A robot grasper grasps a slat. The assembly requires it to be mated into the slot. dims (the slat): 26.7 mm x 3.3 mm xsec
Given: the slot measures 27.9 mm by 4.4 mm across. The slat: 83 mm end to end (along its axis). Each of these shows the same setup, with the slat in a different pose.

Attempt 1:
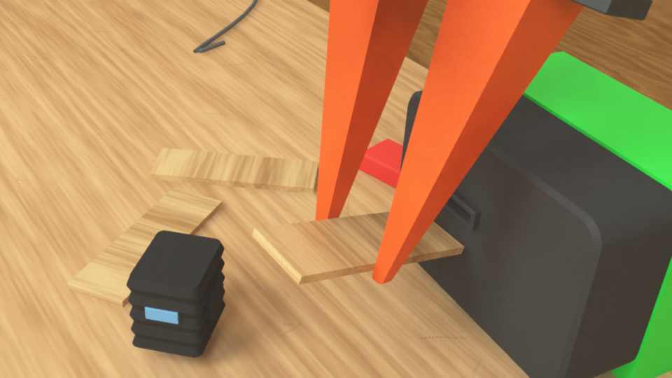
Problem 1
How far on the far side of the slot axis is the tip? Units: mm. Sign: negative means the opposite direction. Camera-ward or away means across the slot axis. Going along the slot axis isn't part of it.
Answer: 7.9

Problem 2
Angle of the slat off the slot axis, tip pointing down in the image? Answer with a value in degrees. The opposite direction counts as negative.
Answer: 5

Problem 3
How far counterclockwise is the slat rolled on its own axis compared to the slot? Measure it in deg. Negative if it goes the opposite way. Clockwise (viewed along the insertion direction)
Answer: -5

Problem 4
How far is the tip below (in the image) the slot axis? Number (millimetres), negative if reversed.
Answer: 10.0

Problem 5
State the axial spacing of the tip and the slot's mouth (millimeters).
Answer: 2.8

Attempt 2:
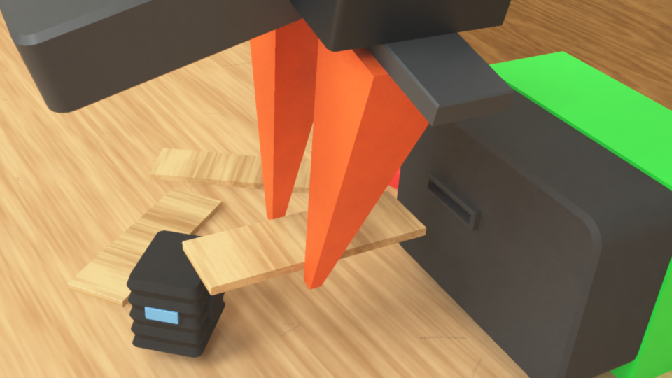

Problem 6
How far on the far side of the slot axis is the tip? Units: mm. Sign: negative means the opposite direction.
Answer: 0.1

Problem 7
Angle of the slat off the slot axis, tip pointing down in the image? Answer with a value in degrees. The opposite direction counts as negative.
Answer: 0

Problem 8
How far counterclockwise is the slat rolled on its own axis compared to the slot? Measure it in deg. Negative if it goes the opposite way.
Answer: -1

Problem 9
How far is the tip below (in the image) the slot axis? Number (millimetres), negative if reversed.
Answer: -0.1

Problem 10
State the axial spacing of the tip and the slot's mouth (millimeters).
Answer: 19.2

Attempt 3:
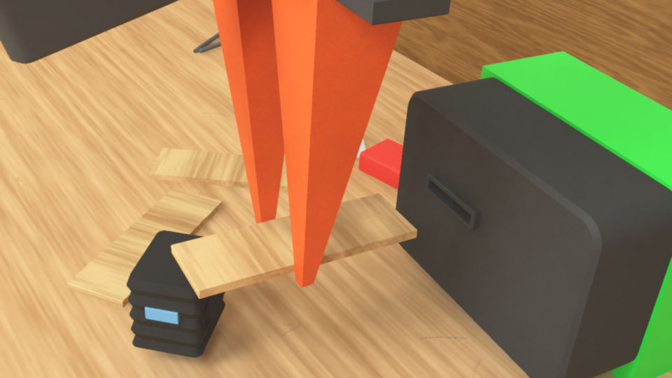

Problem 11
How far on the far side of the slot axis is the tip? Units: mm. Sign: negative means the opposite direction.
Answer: 0.0

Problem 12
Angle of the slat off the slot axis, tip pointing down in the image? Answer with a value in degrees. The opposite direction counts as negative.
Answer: 0

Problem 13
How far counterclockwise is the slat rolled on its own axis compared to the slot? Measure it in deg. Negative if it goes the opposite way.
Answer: 0

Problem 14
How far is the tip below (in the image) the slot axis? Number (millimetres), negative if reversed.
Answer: 0.0

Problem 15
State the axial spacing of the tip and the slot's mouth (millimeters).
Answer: 23.2

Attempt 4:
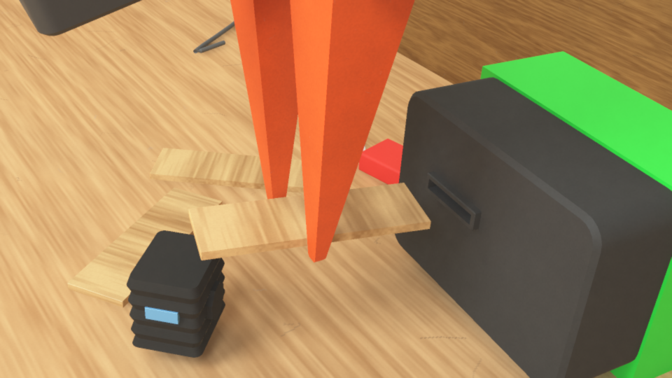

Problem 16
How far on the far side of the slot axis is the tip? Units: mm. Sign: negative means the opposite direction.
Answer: -2.7

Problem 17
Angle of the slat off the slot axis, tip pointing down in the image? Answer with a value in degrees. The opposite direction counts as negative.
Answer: 7

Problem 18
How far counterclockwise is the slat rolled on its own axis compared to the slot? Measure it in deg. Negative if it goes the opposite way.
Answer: 0

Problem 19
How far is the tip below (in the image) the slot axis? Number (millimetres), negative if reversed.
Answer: -1.7

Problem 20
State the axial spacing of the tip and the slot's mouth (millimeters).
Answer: 15.7

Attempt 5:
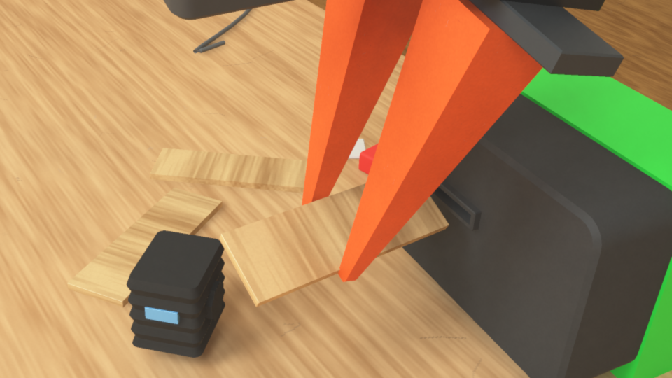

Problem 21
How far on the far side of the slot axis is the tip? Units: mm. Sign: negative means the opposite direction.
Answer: -2.2

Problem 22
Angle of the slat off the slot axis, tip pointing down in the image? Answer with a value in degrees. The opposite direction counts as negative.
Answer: -5

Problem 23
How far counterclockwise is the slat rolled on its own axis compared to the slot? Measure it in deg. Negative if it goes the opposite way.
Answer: -28

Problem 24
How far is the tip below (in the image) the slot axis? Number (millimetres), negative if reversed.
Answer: -3.2

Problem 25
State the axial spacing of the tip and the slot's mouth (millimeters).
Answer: 9.7

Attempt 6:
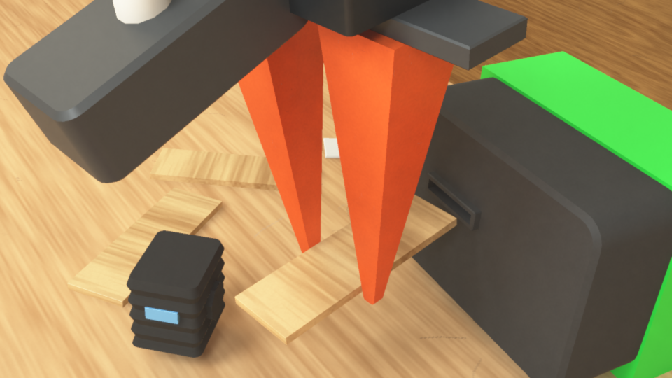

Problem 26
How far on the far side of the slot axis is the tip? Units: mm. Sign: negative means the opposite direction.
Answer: 0.0

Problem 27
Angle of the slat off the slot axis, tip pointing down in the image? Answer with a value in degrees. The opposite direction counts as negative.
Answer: -15

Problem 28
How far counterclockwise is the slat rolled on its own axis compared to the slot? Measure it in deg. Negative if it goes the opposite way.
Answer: 0

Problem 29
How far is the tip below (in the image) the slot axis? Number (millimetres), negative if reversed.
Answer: 0.1

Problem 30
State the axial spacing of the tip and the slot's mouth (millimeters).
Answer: 8.6

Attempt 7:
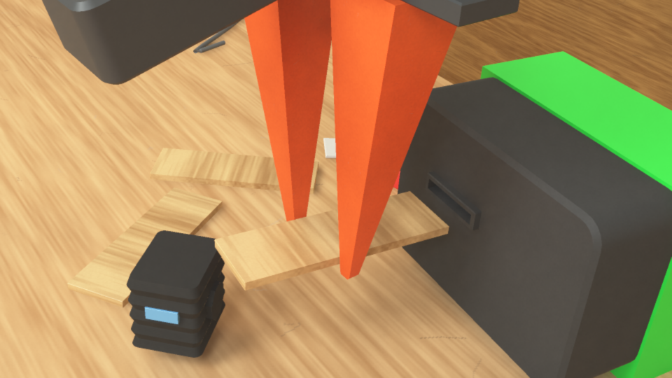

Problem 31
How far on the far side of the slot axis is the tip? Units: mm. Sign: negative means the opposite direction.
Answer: 5.4

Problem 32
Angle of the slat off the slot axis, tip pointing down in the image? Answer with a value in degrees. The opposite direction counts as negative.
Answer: 0

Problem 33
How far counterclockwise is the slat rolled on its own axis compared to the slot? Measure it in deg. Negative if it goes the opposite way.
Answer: 0

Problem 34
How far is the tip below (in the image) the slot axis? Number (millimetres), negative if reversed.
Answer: 2.0

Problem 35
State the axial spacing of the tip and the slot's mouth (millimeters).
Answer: 6.6

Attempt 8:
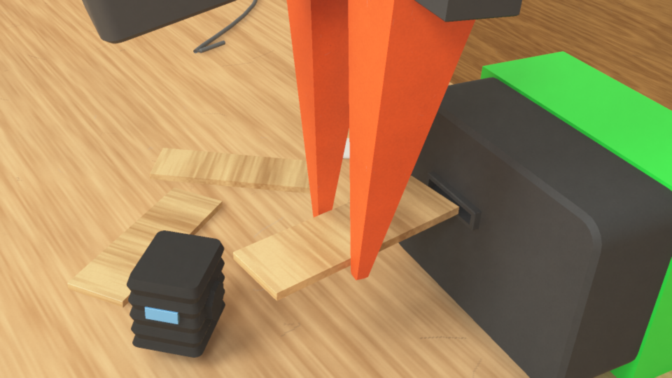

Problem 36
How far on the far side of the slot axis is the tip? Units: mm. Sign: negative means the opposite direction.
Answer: 4.0

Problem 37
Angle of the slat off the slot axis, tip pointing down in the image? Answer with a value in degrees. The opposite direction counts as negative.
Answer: -8

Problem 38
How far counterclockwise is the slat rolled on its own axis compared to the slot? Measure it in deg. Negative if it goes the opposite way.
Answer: 0

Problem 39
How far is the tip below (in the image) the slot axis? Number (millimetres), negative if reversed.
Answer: -4.0

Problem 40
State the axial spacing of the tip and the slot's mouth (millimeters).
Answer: 2.8
